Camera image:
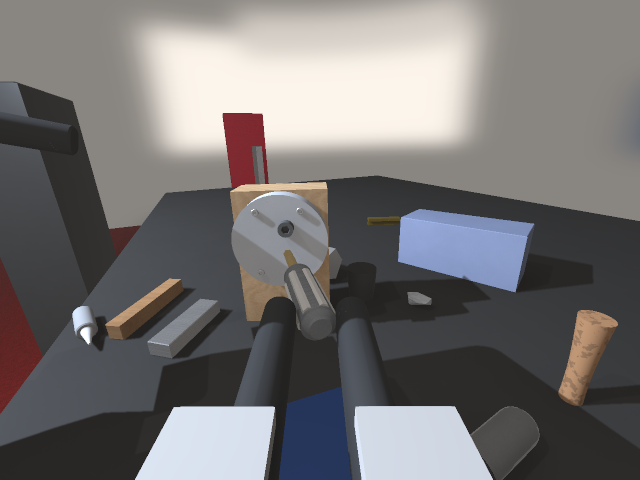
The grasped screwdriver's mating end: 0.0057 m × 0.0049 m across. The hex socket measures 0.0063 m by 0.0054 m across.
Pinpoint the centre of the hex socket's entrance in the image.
(285, 230)
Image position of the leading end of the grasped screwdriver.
(287, 253)
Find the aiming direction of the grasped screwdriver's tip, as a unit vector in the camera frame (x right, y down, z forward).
[-0.27, -0.33, 0.91]
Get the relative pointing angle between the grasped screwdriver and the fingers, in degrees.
15°
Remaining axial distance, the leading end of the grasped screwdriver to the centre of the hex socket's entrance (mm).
35 mm
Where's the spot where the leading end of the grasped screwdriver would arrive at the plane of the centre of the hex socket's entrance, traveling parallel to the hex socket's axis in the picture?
(292, 236)
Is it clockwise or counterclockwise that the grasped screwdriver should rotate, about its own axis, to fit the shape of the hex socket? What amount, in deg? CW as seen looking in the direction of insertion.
Hard to tell from this view: somewhere between 19° clockwise and 14° counterclockwise. A closer look or another angle would help.
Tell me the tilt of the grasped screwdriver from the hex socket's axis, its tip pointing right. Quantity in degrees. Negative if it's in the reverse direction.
-14
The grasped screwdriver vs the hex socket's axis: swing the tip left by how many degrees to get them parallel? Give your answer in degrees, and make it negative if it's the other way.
-14
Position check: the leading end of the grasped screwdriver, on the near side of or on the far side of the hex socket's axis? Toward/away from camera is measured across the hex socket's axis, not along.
far side
